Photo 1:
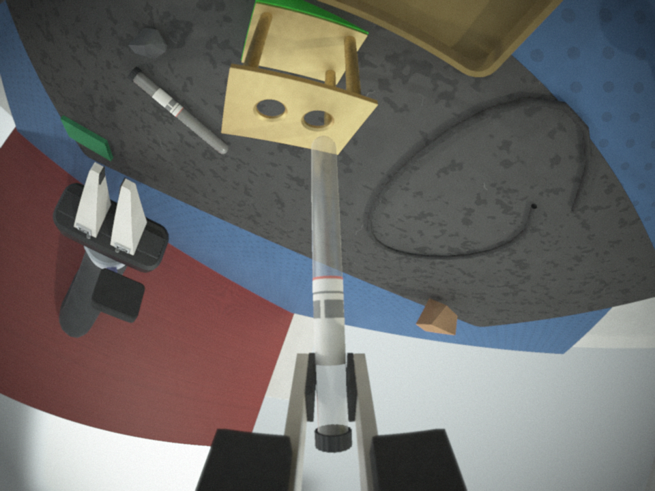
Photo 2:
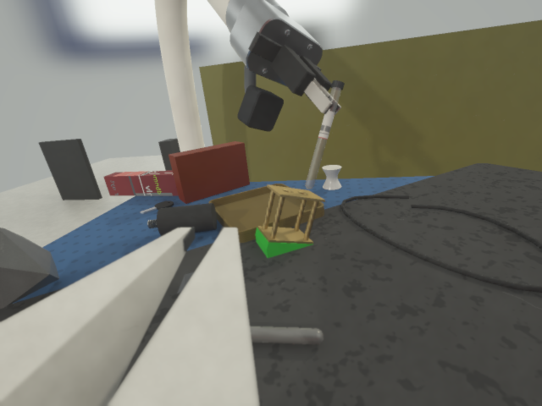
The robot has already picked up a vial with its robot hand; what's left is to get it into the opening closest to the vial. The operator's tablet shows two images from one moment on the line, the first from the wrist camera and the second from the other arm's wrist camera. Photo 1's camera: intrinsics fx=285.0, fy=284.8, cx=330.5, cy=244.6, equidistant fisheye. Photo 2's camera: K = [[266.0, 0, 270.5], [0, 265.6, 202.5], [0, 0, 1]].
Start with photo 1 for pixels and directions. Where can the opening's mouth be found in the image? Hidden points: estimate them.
[317, 121]
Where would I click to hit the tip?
[323, 138]
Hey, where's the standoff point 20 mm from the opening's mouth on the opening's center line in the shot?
[316, 170]
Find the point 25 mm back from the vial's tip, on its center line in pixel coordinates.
[325, 204]
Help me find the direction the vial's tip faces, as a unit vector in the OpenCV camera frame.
[-0.03, -0.96, 0.28]
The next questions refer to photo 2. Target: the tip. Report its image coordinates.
[308, 188]
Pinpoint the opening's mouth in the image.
[303, 193]
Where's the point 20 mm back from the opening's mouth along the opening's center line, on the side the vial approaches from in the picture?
[308, 172]
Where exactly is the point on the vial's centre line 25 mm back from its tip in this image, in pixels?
[315, 163]
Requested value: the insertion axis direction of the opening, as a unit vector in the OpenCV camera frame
[-0.22, 0.94, 0.25]
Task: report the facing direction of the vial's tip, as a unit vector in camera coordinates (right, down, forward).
[-0.24, 0.94, 0.23]
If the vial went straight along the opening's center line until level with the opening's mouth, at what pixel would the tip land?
[307, 194]
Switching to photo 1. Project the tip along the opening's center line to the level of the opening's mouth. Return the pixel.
[323, 127]
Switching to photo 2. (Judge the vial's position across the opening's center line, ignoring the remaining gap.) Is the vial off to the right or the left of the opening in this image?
The right
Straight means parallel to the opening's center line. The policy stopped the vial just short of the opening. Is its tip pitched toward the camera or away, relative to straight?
Its tip is pitched toward the camera.
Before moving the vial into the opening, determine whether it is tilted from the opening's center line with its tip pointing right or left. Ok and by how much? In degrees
1° left
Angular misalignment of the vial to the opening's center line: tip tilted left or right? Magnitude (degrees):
1° left
